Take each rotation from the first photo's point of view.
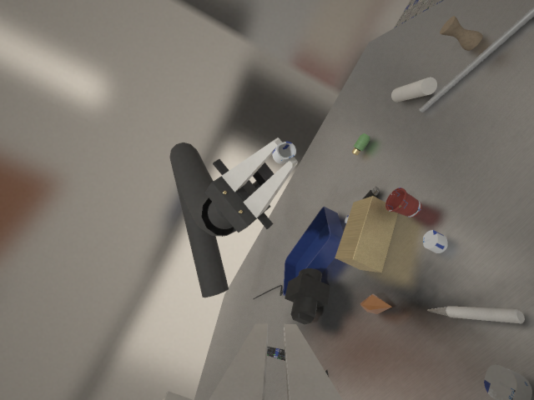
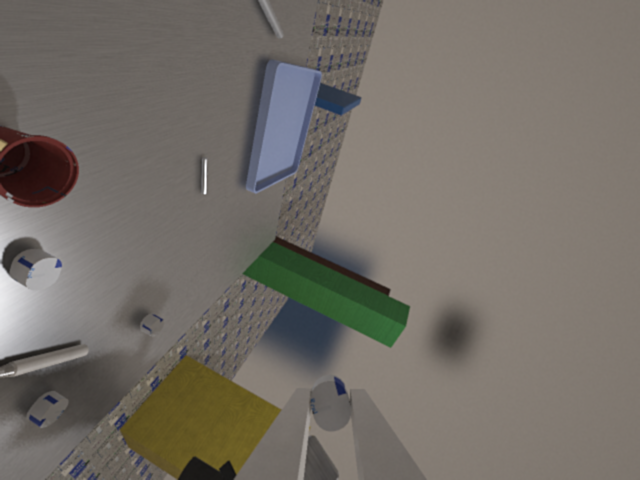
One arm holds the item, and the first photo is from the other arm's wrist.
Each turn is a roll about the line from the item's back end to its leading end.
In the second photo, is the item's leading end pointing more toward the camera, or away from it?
Away
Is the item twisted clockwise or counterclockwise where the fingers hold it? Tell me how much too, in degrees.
Clockwise, 16°
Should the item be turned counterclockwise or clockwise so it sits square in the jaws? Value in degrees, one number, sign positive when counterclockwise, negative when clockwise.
+16
